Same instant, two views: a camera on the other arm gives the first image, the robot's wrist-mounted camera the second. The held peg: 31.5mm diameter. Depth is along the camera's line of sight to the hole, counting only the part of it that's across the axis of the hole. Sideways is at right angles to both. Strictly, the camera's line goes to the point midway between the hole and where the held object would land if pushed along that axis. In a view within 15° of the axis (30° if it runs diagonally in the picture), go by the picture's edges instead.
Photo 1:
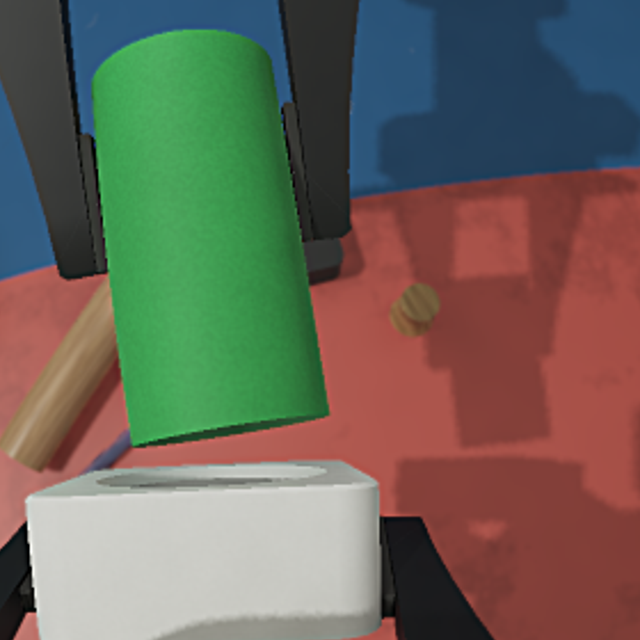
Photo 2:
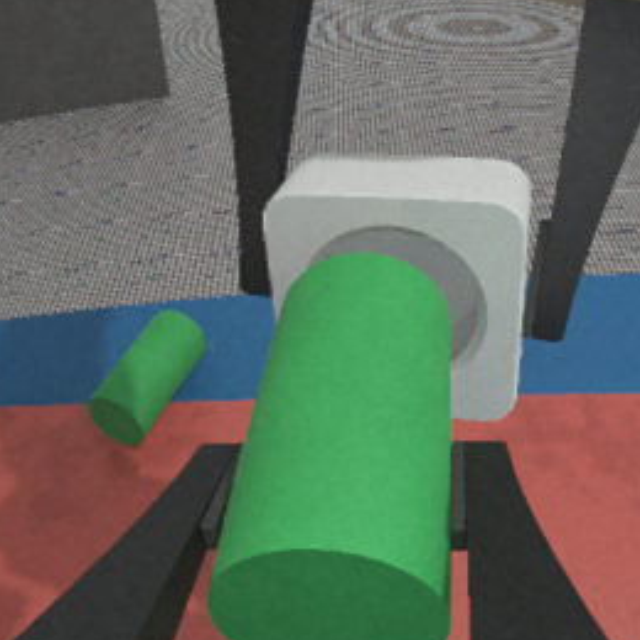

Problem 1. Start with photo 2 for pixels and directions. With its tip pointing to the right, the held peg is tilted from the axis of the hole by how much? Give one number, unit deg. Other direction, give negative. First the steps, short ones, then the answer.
Tip at (365, 325)
50 mm back along its center line: (336, 545)
If it were straight, that would be at (290, 526)
The difference has a component of 49.8 px to the right
At about 7.34 px/mm, that's 49.8 / 7.34 = 6.8 mm
Its tail end leans asin(6.8 / 50) = 8° that way, so its tip points to the left
=> -8
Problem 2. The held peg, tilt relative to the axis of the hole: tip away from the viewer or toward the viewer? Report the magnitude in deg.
1° toward
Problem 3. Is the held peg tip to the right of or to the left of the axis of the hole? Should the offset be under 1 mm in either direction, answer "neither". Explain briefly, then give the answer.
Tip at (365, 325), hole at (391, 313)
Gap along the axis ≈ 6.8 mm
Pushed straight in, it lands at (372, 306)
Its miss has a component of 19.5 px to the left
Scale that way ≈ 5.24 px/mm
Offset = 19.5 / 5.24 = 3.7 mm
=> Left
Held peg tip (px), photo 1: (231, 431)
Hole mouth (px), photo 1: (211, 474)
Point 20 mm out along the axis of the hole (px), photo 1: (206, 349)
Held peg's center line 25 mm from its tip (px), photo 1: (208, 278)
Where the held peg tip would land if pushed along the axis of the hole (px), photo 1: (233, 474)
